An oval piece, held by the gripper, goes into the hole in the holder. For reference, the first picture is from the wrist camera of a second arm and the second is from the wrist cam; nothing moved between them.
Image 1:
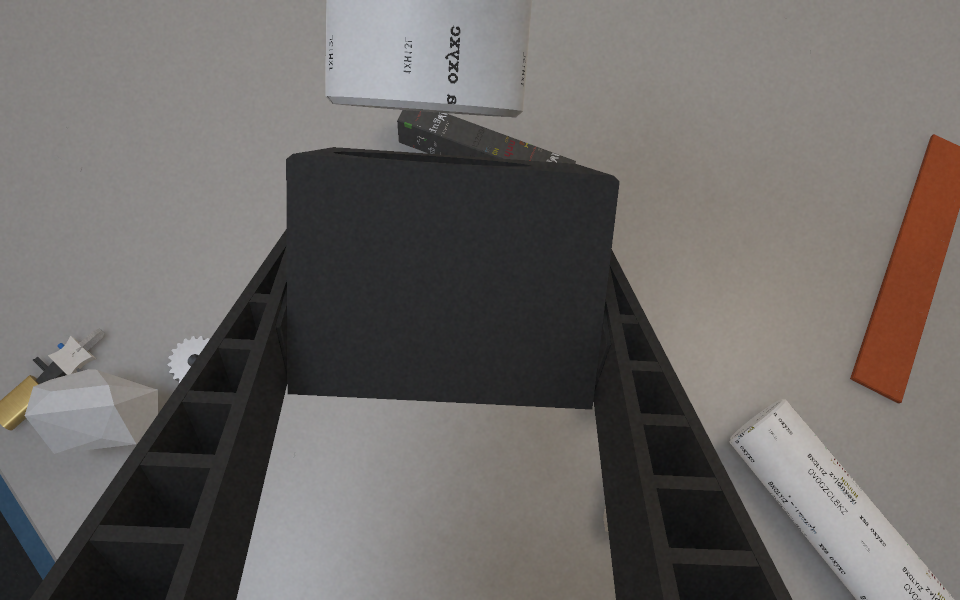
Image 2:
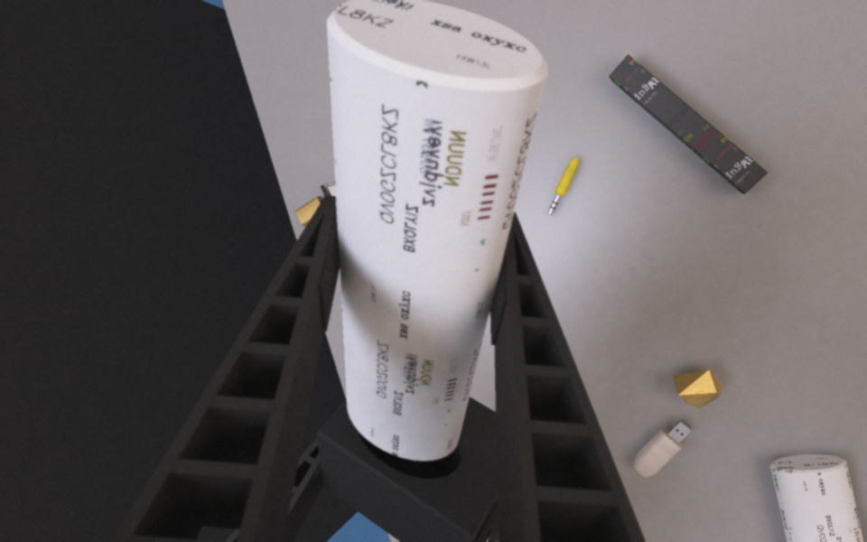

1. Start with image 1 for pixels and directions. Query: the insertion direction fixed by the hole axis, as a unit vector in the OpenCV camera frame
[-0.07, 0.97, 0.25]
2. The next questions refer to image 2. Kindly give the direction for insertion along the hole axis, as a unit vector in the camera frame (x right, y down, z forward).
[-0.08, 0.67, 0.74]
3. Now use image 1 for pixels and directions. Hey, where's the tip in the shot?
(425, 110)
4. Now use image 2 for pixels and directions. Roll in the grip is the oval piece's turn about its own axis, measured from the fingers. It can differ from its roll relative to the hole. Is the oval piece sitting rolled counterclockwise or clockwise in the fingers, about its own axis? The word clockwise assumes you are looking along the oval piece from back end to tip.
clockwise
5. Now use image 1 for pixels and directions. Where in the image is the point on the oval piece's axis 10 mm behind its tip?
(428, 55)
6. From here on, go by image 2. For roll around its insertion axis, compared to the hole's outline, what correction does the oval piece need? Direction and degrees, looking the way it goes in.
Clockwise 6°
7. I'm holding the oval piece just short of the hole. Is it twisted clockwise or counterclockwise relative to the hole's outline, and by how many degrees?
Counterclockwise, 6 degrees.
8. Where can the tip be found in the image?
(402, 420)
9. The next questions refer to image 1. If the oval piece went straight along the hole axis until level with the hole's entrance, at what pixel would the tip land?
(423, 158)
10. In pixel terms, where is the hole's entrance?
(432, 158)
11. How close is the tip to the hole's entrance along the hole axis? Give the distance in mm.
9.0 mm
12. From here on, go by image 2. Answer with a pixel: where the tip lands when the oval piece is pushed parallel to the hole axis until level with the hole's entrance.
(401, 433)
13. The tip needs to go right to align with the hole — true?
yes
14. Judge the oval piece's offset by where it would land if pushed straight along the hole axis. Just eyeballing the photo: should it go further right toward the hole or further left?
It should go further right.
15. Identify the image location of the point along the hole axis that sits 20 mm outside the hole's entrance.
(411, 402)
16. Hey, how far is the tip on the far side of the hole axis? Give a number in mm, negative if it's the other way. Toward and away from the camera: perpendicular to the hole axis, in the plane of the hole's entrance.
-0.3
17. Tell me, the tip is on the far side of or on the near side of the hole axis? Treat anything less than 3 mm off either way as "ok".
ok
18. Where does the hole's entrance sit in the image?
(407, 433)
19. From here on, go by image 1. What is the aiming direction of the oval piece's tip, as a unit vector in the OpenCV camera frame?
[-0.07, 0.97, 0.25]
